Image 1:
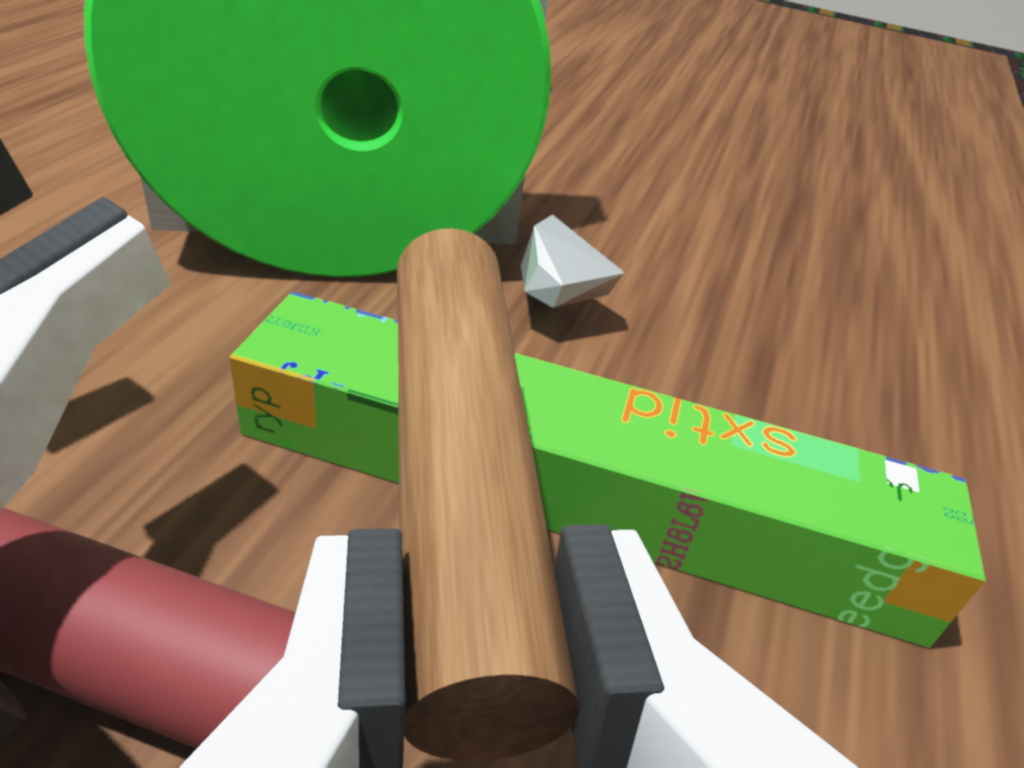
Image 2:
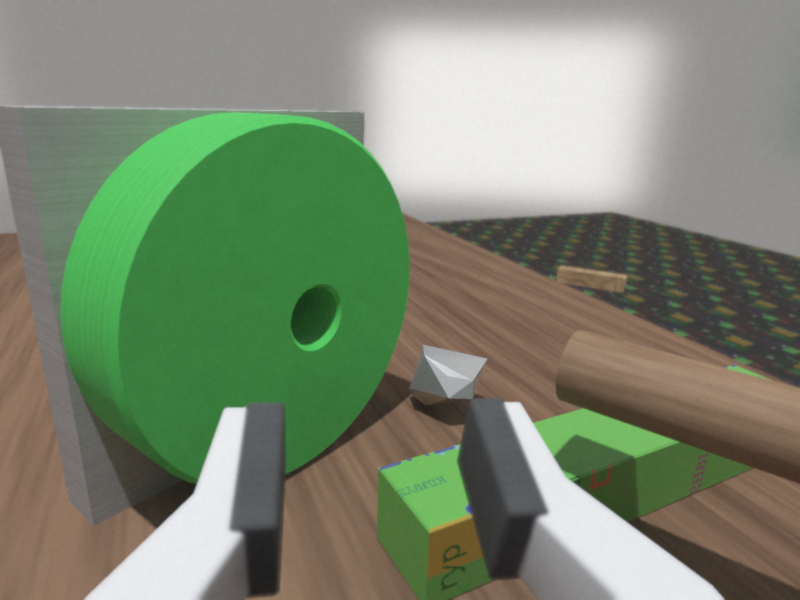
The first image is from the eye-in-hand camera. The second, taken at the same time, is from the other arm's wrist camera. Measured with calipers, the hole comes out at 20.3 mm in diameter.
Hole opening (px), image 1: (359, 110)
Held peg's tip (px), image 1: (448, 273)
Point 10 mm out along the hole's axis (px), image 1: (358, 125)
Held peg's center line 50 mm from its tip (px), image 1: (466, 460)
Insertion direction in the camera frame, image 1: [-0.11, -0.66, 0.74]
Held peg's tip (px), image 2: (571, 365)
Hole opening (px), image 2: (317, 317)
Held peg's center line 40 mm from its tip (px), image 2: (738, 416)
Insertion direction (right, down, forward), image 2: [-0.78, -0.23, 0.59]
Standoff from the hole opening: 79 mm
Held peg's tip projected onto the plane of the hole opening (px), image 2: (357, 299)
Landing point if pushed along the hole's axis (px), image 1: (432, 109)
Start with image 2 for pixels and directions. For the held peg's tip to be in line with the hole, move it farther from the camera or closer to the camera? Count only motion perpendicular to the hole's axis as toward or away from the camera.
Closer
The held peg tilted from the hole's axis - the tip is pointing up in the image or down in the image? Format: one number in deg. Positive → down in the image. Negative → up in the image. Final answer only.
0.0
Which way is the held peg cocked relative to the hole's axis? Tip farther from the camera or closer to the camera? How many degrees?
0.0°
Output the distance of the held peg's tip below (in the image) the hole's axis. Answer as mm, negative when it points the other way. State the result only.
-10
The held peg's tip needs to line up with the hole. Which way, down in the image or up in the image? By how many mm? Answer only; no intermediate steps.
Down, 10 mm
